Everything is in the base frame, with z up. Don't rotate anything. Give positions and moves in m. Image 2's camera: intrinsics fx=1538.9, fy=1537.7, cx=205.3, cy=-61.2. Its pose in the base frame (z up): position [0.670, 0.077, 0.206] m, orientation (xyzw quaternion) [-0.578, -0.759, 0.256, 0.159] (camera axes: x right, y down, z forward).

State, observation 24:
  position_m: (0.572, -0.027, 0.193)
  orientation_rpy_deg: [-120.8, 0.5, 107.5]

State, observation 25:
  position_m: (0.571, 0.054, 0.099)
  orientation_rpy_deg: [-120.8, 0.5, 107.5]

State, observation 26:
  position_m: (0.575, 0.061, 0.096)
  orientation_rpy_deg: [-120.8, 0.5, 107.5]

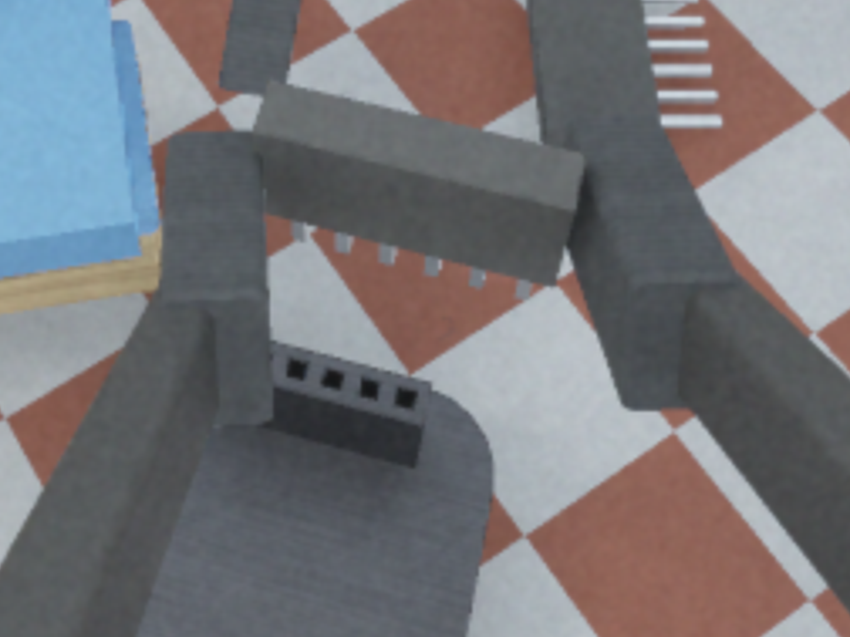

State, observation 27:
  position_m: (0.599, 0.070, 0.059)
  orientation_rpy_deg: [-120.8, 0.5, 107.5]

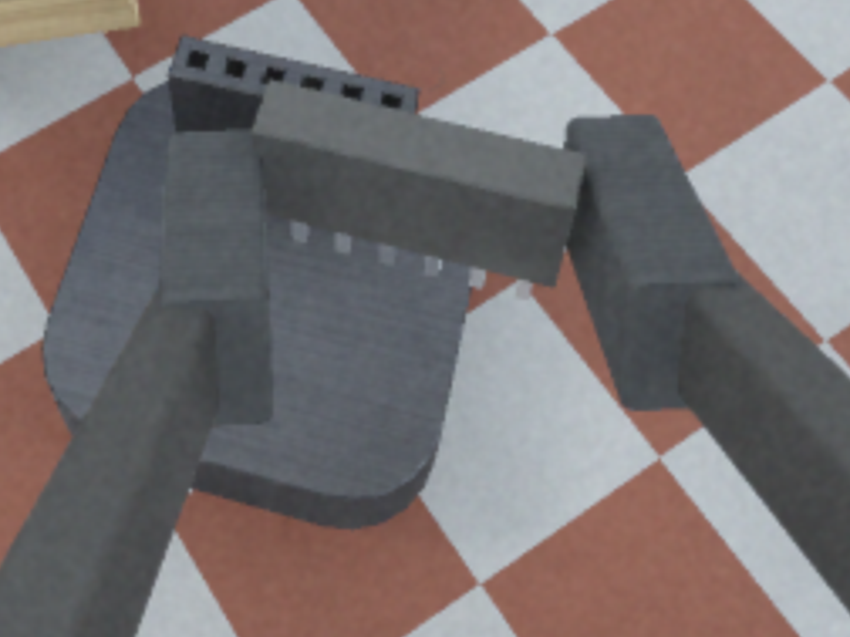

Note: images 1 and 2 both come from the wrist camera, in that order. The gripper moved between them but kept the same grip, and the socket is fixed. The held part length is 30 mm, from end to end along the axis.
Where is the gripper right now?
(0.599, 0.070, 0.059)
